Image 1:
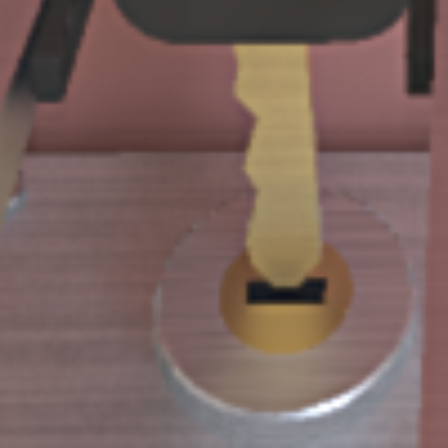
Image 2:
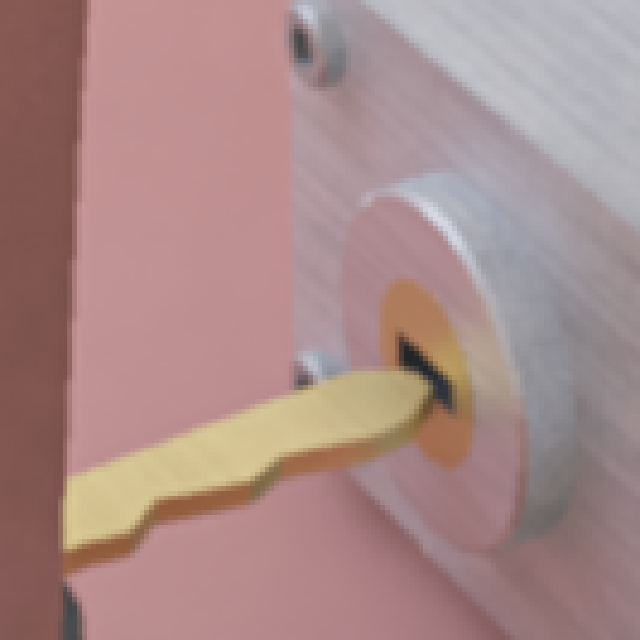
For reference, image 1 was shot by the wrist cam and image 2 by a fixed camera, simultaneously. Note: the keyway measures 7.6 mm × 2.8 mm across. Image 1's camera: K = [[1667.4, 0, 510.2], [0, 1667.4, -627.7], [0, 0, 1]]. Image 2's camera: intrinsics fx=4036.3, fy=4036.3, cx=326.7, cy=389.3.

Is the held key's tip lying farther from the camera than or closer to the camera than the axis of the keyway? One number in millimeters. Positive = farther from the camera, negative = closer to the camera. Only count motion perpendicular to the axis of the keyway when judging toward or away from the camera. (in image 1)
+1.4

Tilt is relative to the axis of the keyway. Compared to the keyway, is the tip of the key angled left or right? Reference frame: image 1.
Right.

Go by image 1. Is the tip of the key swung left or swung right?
It's swung right.

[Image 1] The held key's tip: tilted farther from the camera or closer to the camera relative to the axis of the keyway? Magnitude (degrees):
Closer, 3°

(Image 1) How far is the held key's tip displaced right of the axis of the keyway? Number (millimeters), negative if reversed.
0.0
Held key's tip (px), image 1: (286, 277)
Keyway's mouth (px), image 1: (286, 292)
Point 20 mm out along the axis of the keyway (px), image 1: (287, 139)
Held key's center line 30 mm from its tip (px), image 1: (268, 32)
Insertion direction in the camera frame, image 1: [-0.06, 0.92, 0.40]
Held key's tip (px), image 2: (423, 392)
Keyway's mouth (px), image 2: (426, 373)
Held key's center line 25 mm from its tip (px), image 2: (89, 522)
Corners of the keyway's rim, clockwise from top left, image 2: (398, 328), (455, 382), (455, 418), (398, 364)
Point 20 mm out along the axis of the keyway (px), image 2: (151, 454)
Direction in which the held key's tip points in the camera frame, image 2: [0.85, -0.33, 0.41]
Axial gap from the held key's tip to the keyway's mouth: 0.3 mm
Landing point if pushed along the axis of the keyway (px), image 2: (427, 391)
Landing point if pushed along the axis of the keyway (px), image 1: (286, 279)

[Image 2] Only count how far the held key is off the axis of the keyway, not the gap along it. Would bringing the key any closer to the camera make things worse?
No

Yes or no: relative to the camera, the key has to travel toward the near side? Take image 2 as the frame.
Yes

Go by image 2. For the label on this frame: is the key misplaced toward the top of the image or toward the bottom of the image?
Bottom

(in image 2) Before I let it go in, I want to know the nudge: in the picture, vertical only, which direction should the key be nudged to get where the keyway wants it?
Up
